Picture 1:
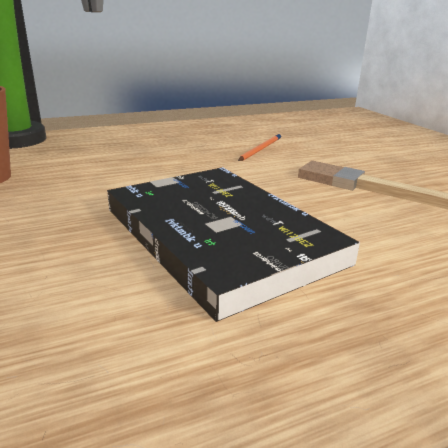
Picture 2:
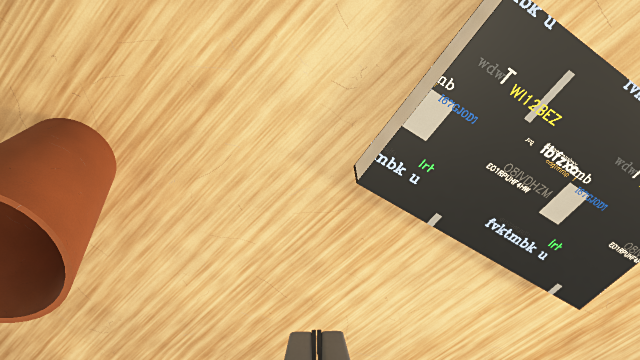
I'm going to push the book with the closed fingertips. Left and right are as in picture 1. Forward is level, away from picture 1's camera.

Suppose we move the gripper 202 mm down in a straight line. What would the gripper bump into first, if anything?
The table
